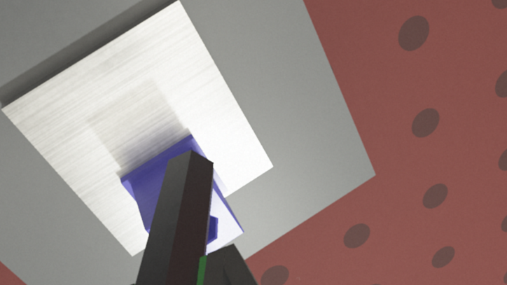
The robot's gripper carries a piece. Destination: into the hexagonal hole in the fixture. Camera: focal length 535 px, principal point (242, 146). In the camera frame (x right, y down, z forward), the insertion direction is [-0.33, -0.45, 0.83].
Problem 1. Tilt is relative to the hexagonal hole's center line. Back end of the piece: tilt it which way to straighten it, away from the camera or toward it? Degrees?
Away from the camera, 7°
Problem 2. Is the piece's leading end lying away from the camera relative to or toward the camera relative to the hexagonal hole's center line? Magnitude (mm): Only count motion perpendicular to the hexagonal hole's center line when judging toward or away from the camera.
toward, 26 mm
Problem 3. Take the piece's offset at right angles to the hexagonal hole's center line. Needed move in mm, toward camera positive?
-26 mm
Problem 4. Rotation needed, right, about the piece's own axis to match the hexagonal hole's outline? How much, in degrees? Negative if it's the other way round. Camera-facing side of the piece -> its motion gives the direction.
0
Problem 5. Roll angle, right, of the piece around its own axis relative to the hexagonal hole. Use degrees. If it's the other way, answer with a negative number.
0
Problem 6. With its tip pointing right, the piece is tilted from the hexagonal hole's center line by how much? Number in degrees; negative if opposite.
+18
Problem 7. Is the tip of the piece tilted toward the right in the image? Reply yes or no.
yes
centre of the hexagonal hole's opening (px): (196, 231)
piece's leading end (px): (191, 171)
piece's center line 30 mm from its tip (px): (175, 260)
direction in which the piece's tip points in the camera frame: [0.01, -0.46, 0.89]
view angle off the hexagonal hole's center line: 39°
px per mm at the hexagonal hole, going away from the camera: 3.0
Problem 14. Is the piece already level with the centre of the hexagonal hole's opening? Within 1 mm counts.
no
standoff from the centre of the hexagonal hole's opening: 12 mm
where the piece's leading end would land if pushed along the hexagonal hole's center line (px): (178, 146)
